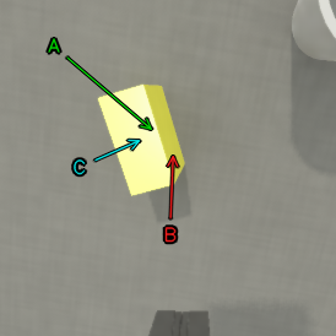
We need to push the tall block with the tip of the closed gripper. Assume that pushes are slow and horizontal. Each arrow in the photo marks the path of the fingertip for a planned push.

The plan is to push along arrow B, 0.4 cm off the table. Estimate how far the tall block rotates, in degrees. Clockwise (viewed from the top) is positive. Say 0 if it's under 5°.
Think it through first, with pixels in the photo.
The push goes from (170, 218) to (173, 156).
In the photo, it goes mostly up.
The center of mass is at (148, 135). Projected to the push's height, it's at (155, 131).
The push's line passes right of the center of mass.
Pushing up, right of the center of mass, turns it counterclockwise.
Answer: -8
